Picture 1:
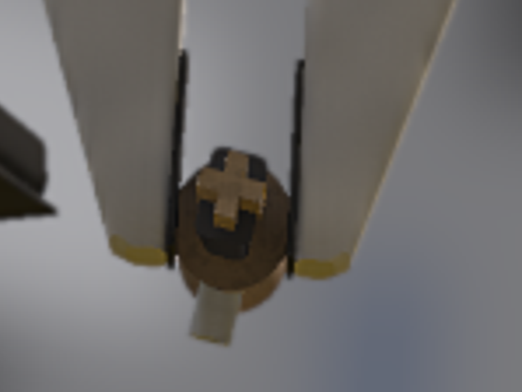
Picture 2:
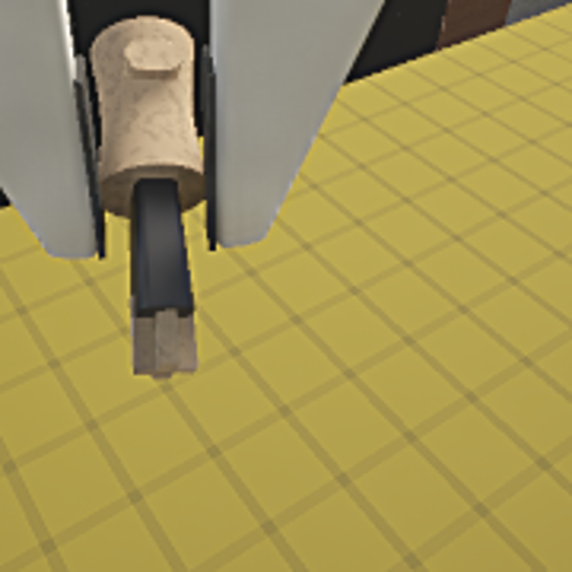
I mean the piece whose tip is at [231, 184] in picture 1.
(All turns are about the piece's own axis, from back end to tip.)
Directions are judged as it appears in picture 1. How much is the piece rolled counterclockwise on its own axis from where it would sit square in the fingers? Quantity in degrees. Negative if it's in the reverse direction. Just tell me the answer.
-10
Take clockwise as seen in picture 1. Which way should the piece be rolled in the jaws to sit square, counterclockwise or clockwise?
Counterclockwise
